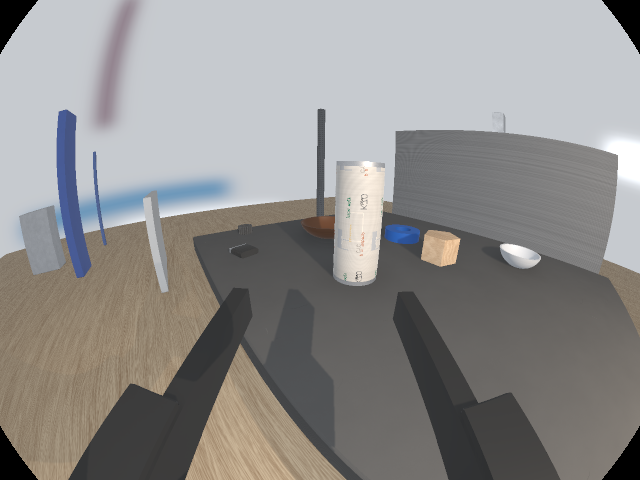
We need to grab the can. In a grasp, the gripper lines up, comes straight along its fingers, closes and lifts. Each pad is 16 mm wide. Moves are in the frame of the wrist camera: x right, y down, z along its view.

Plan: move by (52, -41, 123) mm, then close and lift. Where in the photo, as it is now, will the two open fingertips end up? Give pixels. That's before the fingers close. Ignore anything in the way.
(337, 229) and (405, 231)

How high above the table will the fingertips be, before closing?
65 mm

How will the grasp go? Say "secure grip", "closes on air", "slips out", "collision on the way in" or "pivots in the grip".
closes on air

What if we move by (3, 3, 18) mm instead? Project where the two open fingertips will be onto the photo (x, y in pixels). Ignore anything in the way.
(264, 299) and (389, 301)

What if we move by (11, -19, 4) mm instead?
(271, 264) and (413, 266)
